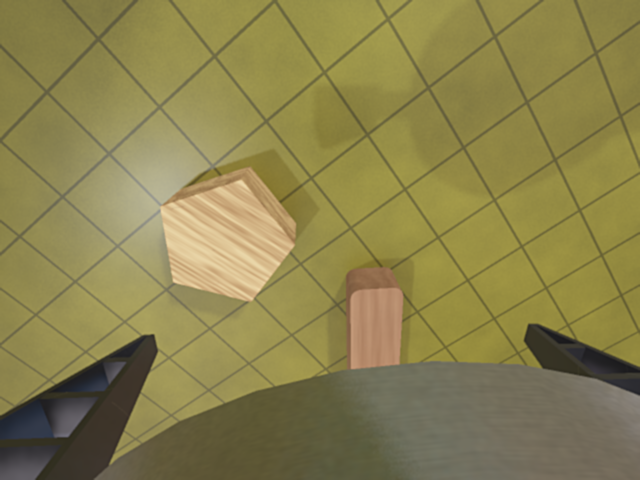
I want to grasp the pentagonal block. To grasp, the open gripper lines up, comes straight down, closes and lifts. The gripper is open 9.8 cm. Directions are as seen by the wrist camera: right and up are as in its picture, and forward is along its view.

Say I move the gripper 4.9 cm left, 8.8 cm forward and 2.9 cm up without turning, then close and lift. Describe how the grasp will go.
It's held firmly, and lifts cleanly.

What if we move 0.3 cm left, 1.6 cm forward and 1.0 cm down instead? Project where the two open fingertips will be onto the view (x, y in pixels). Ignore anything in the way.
(170, 361) and (487, 351)

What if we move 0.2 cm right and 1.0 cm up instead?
(164, 304) and (533, 295)
